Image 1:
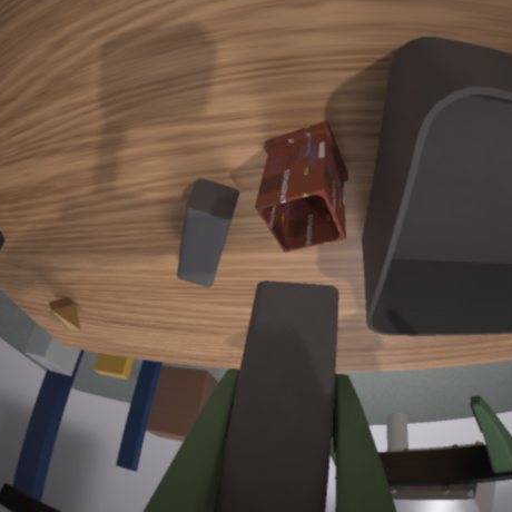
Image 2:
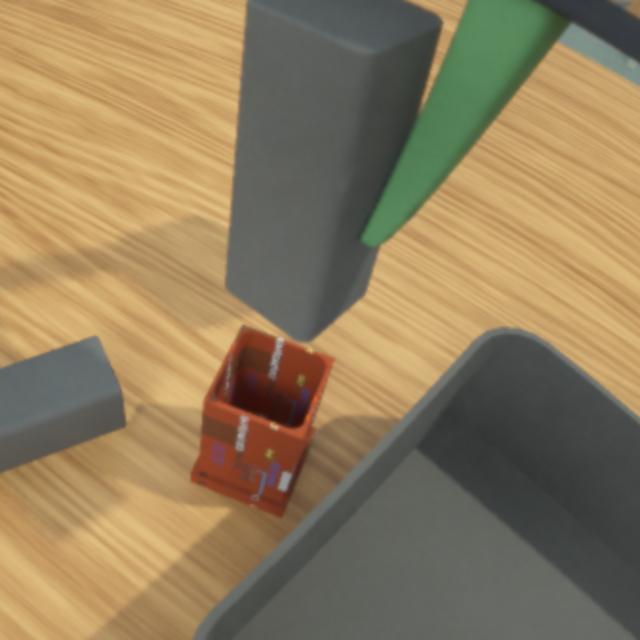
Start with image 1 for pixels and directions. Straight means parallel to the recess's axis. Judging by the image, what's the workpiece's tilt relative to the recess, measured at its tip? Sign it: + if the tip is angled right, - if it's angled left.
2°
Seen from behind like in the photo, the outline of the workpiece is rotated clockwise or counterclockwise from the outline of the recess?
clockwise
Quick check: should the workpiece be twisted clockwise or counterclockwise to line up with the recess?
counterclockwise
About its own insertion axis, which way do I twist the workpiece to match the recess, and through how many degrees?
Counterclockwise, through 21 degrees.
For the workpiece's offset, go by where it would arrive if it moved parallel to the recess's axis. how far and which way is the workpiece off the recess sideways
1 mm right
